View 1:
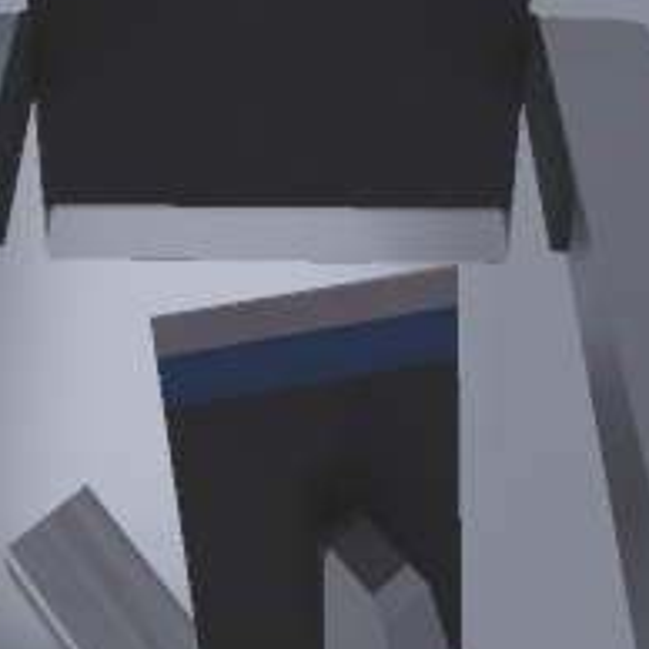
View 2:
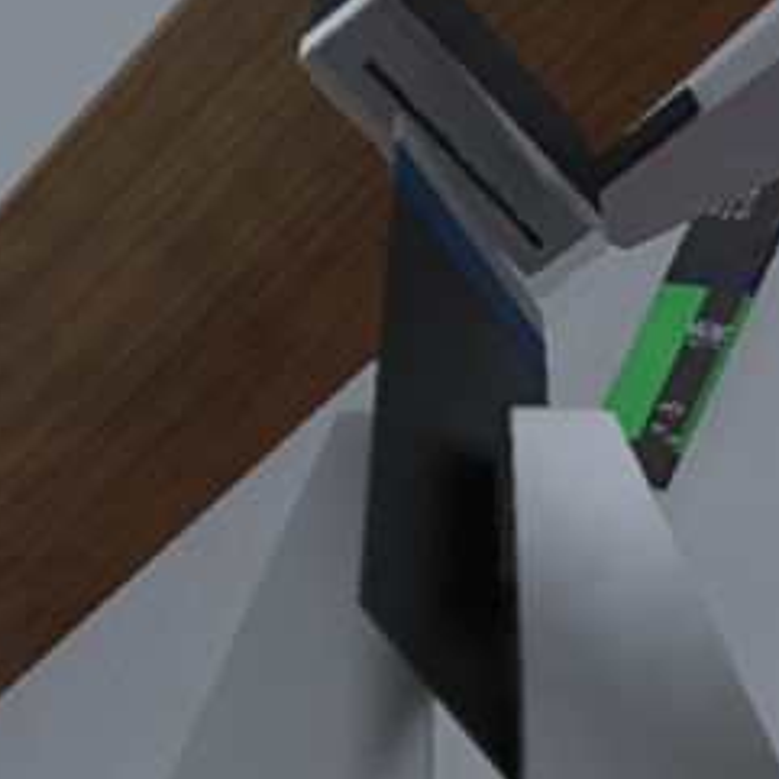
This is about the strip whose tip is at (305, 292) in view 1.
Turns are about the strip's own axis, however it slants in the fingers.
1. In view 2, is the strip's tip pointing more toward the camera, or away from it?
away
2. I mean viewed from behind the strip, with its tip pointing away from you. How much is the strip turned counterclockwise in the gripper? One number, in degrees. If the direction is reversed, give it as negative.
31
